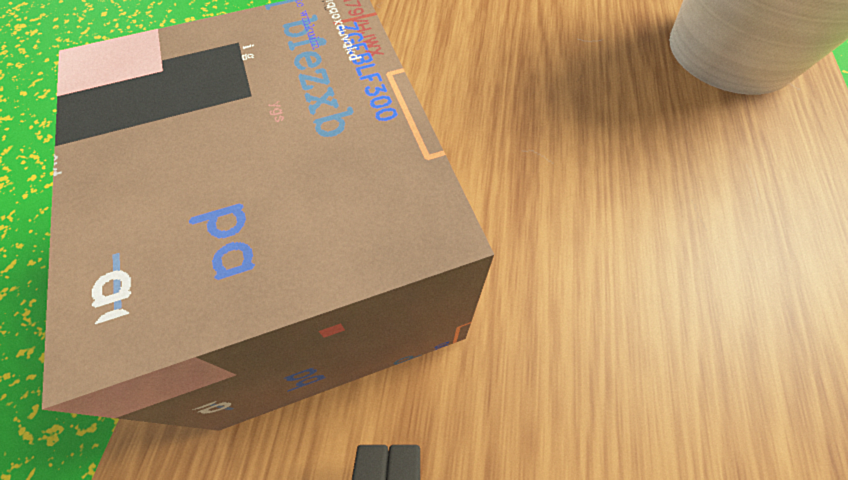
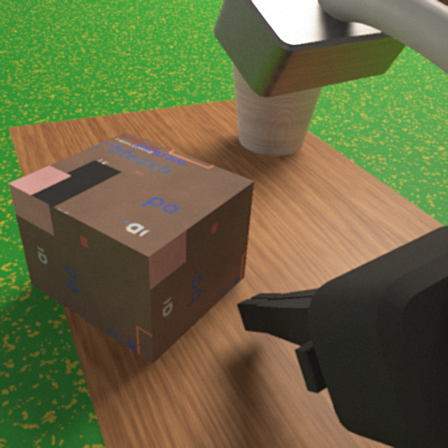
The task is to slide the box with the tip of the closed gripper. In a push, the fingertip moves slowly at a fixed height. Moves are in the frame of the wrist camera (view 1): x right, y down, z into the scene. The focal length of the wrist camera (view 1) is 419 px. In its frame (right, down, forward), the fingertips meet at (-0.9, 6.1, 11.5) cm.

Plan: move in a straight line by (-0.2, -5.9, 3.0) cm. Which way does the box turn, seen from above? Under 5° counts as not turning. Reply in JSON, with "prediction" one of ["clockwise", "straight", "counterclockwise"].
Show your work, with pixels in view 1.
The push goes from (389, 463) to (391, 245).
In view 1, it goes mostly up.
The center of mass is at (288, 213). Projected to the push's height, it's at (304, 242).
The push's line passes right of the center of mass.
Pushing up, right of the center of mass, turns it counterclockwise.
Answer: {"prediction": "counterclockwise"}
